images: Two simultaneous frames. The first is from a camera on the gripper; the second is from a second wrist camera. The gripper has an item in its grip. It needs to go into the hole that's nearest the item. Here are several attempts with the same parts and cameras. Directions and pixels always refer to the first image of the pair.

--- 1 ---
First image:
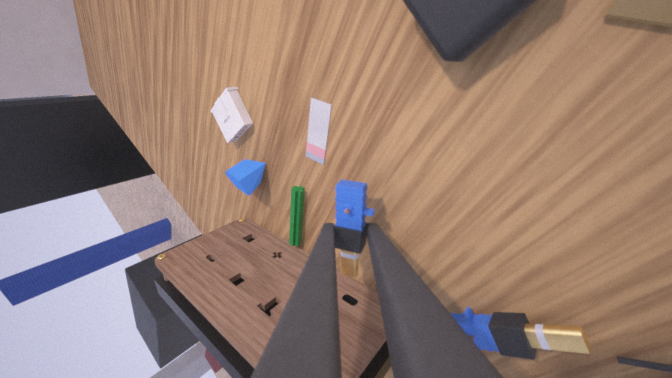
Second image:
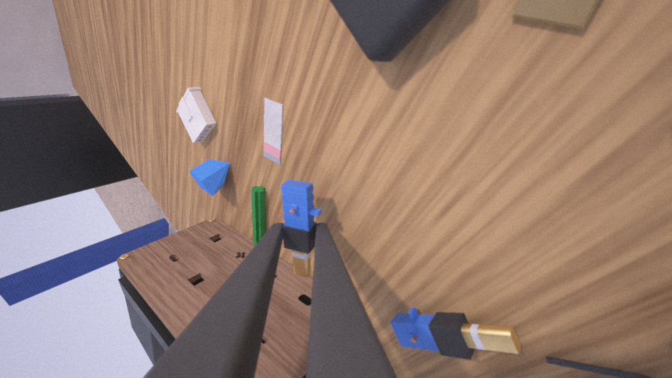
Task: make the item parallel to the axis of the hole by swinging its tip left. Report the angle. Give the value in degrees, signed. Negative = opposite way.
1

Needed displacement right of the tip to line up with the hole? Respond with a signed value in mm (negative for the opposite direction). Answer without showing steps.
1

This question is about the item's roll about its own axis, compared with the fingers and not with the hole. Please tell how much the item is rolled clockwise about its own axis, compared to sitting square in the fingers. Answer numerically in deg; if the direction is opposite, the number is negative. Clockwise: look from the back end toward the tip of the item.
23

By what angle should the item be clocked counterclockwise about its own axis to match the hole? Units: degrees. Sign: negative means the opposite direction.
-18

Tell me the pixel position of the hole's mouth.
(349, 299)

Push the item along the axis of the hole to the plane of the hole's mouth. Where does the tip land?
(348, 301)

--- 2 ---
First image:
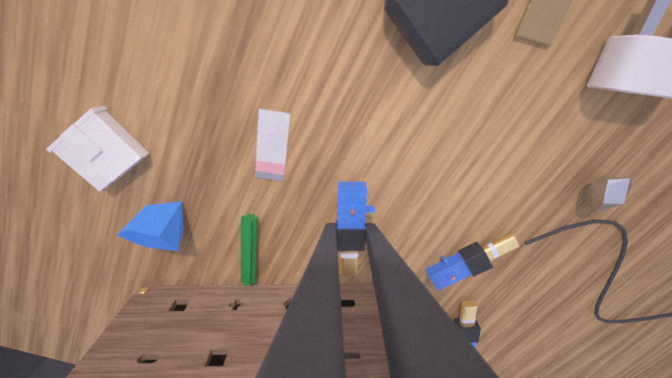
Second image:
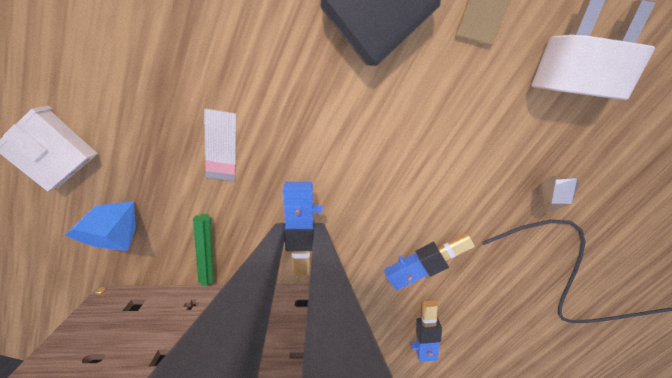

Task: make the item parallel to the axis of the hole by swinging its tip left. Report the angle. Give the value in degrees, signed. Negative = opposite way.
0

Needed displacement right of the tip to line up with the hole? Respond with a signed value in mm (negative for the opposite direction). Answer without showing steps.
0

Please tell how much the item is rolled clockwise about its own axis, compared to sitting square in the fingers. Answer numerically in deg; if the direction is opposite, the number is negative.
0

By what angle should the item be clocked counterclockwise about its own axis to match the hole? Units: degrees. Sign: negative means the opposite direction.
0

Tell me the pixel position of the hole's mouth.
(347, 303)

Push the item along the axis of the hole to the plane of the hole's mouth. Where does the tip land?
(347, 303)

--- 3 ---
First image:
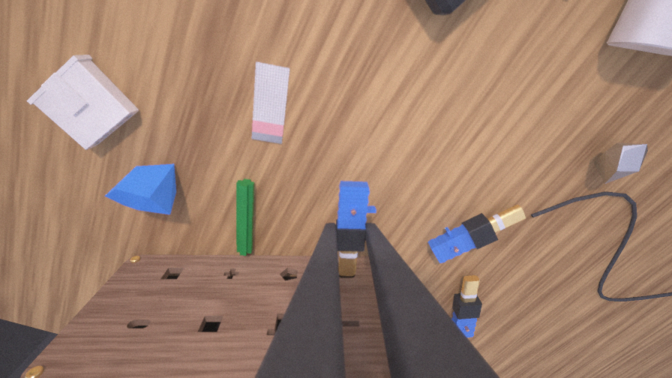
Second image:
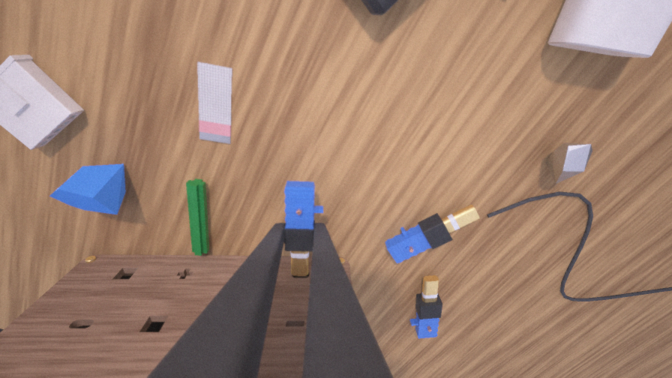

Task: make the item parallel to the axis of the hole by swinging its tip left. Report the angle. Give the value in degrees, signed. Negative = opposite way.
-1

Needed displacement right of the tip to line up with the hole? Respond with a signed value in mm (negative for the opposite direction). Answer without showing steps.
0

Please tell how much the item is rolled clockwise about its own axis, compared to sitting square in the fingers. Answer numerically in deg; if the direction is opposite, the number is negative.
0

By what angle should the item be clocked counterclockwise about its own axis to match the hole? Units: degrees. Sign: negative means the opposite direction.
0

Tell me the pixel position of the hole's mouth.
(346, 274)

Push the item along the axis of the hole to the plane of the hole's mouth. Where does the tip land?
(346, 278)

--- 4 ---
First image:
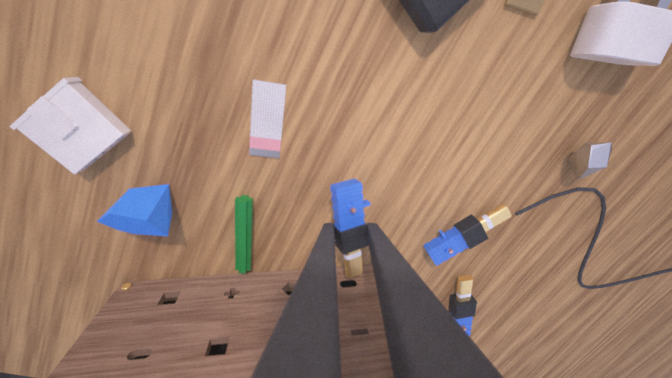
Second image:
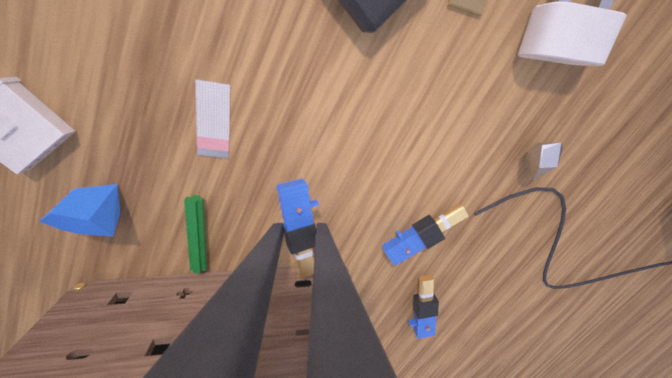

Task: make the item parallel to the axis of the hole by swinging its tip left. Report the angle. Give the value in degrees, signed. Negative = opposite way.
7

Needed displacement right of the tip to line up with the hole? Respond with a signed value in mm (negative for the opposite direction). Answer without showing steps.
-3

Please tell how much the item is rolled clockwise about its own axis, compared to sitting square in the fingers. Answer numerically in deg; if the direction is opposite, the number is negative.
-22

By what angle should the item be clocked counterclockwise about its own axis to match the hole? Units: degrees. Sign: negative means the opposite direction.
-17

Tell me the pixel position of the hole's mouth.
(348, 283)

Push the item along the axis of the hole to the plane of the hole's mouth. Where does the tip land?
(353, 287)

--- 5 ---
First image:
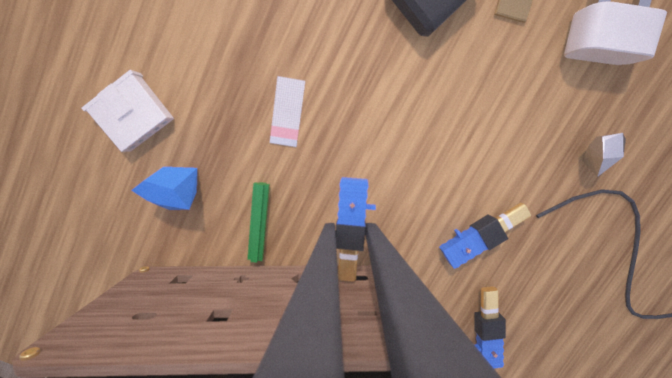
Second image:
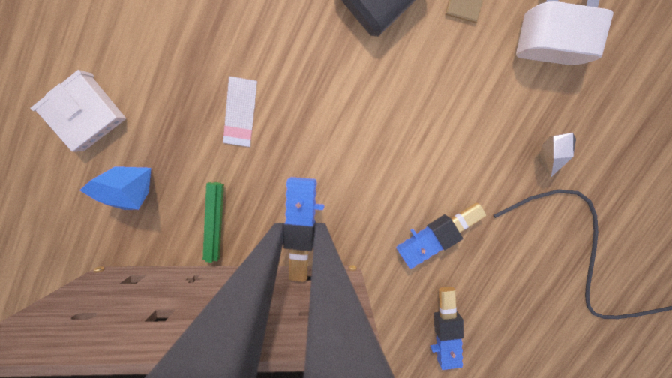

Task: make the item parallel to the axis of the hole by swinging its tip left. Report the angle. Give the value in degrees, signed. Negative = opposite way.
-3

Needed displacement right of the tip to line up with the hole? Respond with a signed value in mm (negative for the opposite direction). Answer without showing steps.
7

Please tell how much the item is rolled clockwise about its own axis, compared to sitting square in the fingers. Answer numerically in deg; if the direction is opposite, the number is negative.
8

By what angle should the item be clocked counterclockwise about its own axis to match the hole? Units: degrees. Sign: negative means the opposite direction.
8

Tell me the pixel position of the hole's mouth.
(359, 278)

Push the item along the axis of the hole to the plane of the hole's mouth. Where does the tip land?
(346, 283)
